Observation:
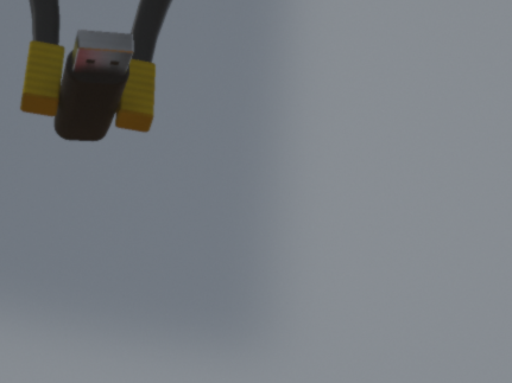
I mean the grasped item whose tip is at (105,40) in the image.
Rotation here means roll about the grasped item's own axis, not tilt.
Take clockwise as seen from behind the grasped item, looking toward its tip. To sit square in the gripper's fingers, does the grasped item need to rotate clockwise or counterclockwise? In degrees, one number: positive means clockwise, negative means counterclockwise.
-7.3
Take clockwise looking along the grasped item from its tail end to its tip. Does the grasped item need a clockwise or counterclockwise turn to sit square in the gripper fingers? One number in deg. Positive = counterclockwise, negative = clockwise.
7.3
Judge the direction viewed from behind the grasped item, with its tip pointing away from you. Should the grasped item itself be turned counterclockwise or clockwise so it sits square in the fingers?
Counterclockwise
